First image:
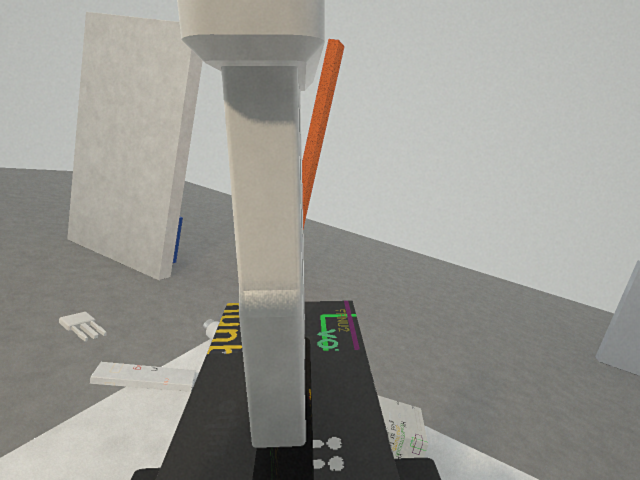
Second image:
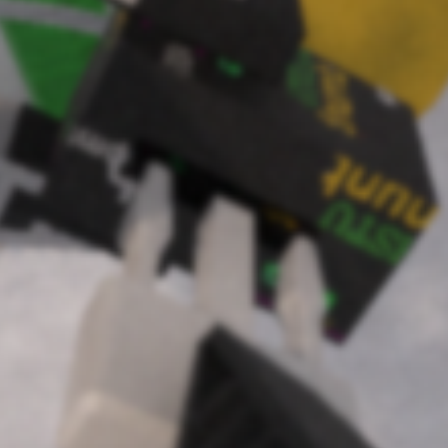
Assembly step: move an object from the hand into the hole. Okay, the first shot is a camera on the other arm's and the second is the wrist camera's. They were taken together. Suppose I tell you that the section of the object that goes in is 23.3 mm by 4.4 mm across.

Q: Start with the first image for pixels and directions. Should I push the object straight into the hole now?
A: Yes. It's lined up and straight, so guide it straight in.
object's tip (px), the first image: [284, 363]
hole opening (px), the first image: [287, 400]
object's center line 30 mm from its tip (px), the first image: [272, 61]
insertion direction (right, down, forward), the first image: [0.00, 0.95, 0.31]
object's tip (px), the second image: [225, 220]
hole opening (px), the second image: [221, 201]
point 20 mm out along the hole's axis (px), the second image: [218, 286]
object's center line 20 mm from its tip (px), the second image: [222, 309]
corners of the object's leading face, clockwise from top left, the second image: [151, 162], [315, 244], [295, 275], [133, 195]
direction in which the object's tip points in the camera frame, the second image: [0.05, -0.59, 0.81]
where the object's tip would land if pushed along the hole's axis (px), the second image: [226, 202]
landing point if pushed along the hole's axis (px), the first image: [286, 397]
